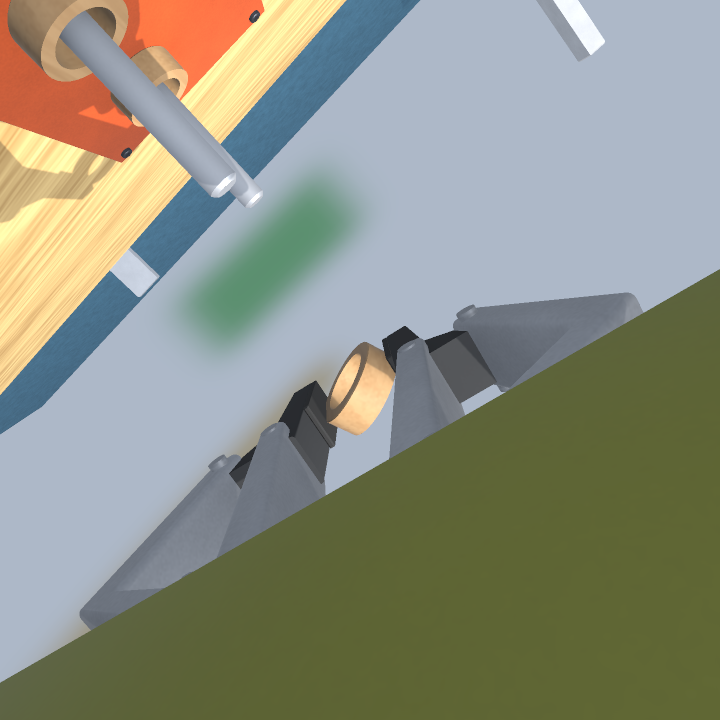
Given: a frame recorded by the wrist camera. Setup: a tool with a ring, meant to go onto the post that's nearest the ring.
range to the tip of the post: 13.9 cm
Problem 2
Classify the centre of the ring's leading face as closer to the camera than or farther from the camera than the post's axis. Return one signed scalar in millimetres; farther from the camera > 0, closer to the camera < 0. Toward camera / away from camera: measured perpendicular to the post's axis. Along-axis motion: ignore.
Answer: -1.2
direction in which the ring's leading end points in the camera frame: [-0.86, -0.44, -0.25]
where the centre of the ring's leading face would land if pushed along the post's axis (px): (189,222)
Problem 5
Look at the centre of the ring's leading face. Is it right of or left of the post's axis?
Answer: left
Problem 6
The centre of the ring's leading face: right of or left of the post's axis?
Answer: left
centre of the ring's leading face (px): (345,380)
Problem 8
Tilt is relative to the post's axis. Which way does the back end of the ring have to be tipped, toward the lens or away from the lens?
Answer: Toward the lens
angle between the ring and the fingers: 98.1°
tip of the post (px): (226,188)
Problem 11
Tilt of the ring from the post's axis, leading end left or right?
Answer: left
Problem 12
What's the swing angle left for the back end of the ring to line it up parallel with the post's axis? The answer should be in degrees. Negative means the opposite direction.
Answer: 18.4
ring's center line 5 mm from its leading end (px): (360,388)
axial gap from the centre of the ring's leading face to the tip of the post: 58.9 mm
